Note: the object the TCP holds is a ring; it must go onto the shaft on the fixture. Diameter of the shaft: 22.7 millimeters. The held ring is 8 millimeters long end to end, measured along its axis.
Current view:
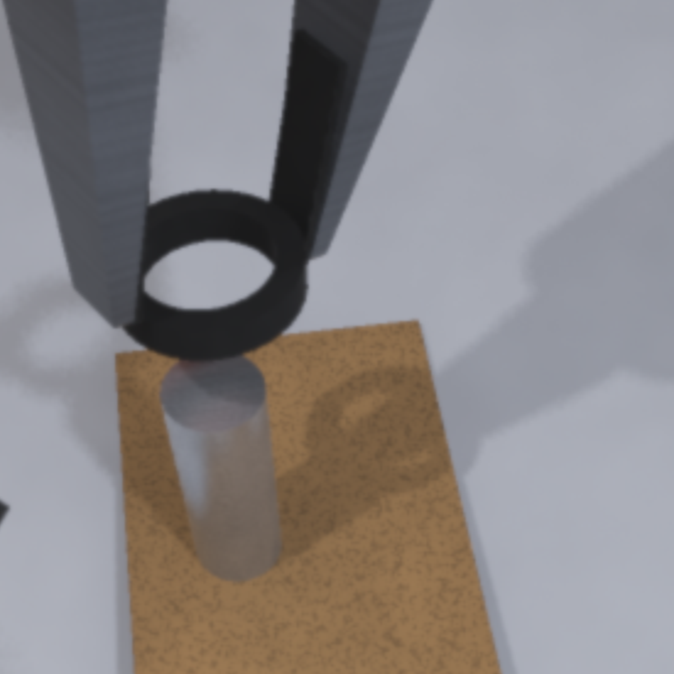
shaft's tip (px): [213, 390]
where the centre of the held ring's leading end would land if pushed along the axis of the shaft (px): [221, 360]
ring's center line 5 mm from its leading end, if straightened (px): [207, 269]
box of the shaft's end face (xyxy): [159, 350, 266, 432]
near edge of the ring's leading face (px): [221, 361]

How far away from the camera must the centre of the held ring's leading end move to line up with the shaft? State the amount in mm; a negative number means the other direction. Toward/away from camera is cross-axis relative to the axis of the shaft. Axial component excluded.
-7.8

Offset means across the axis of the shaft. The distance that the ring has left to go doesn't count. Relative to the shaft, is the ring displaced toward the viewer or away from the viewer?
Away from the viewer
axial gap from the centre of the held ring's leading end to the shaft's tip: 19.5 mm
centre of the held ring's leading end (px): [210, 289]

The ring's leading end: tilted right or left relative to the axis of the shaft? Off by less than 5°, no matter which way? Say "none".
none

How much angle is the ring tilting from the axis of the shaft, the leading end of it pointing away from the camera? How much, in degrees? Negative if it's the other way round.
-2

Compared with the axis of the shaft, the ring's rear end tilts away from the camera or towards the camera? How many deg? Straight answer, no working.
2° away
